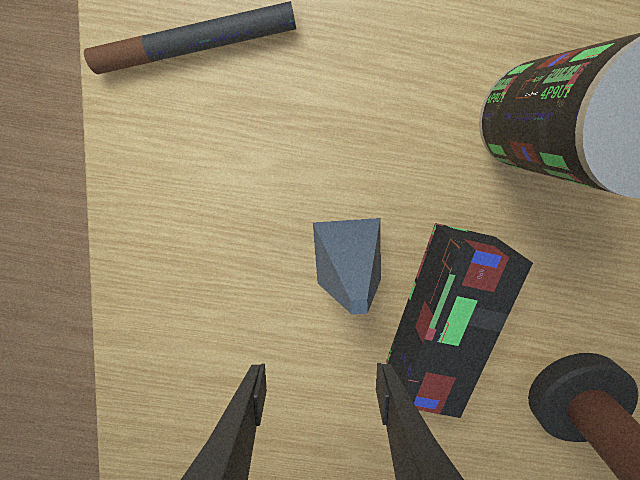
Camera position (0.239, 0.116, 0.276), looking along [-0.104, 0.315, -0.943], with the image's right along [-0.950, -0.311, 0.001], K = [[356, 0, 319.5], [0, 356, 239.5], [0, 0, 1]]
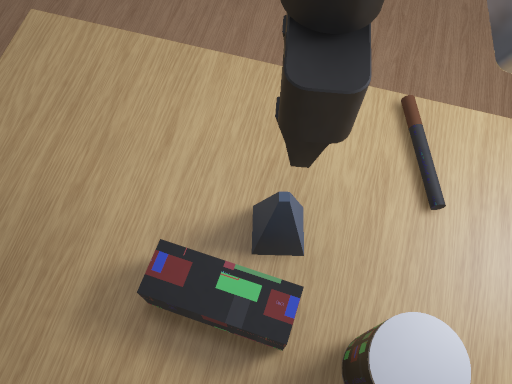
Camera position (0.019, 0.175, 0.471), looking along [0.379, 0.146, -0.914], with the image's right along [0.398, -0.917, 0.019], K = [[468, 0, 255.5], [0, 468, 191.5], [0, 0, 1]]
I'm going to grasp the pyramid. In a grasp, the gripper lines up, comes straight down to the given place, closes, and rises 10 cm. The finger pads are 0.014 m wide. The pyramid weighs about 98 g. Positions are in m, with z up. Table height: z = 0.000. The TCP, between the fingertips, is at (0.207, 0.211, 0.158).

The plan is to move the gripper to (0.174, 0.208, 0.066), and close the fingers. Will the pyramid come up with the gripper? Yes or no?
Yes
